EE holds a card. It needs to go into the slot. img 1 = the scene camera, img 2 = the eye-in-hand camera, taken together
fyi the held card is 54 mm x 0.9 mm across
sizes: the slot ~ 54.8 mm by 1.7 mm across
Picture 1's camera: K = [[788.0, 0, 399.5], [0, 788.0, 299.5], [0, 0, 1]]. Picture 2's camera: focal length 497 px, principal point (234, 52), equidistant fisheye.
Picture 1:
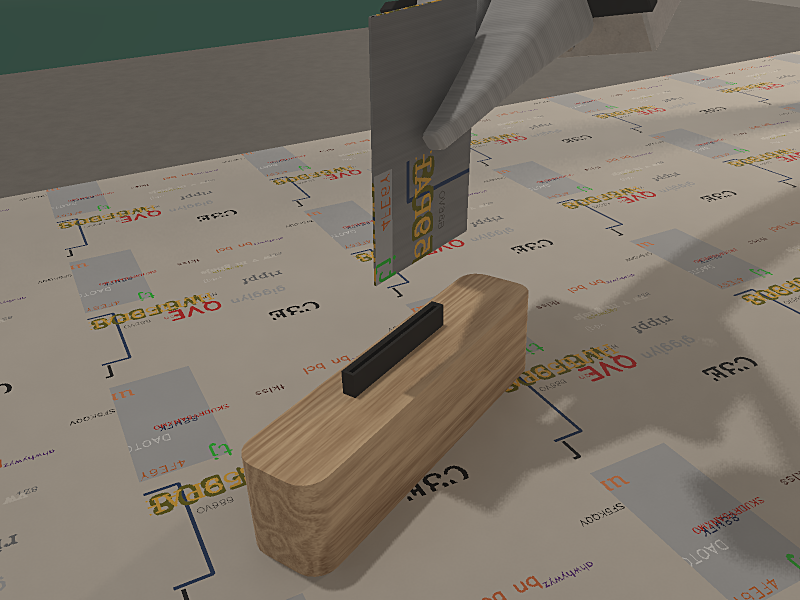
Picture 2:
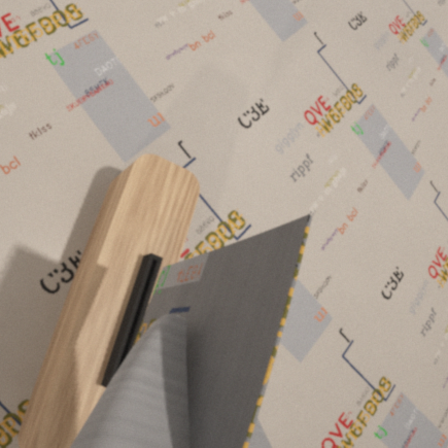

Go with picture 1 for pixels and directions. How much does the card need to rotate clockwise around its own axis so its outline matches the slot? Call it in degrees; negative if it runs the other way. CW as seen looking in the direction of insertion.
-3
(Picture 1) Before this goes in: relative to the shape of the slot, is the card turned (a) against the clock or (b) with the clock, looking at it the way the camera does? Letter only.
b
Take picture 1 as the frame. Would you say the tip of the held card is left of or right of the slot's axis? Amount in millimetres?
Right, 11.2 mm
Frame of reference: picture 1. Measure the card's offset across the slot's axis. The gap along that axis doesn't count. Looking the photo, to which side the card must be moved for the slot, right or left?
Left
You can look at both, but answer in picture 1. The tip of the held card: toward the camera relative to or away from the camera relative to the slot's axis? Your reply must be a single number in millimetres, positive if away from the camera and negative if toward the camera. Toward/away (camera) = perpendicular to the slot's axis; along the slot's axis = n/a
2.5
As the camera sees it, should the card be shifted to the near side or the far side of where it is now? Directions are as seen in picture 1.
the near side
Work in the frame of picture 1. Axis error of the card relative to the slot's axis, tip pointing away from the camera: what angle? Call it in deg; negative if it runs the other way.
2
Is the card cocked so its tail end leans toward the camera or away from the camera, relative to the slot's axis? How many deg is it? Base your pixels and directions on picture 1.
Toward, 2°
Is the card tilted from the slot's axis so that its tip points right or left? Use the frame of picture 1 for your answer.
Left
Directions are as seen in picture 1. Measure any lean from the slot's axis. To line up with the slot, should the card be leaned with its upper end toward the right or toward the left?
Its upper end should be leaned toward the left.
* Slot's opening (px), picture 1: (395, 335)
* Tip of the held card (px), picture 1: (423, 256)
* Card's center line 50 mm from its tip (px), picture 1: (425, 119)
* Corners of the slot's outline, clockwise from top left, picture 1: (349, 369), (432, 304), (436, 305), (353, 370)
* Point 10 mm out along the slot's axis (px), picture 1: (394, 312)
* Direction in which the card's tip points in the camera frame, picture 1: [0.00, 0.86, 0.51]
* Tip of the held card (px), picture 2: (136, 339)
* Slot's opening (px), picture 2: (135, 322)
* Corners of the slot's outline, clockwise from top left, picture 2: (153, 260), (157, 261), (117, 385), (113, 384)
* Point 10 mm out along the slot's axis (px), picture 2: (144, 322)
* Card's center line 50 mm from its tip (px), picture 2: (195, 345)
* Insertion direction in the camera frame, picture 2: [-0.49, 0.46, 0.74]
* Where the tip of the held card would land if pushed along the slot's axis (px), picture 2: (110, 335)
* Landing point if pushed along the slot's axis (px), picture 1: (425, 330)
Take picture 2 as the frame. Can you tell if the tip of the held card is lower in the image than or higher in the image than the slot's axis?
Lower
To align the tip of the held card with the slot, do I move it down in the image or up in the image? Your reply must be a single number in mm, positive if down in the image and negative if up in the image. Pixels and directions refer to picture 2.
-6.4
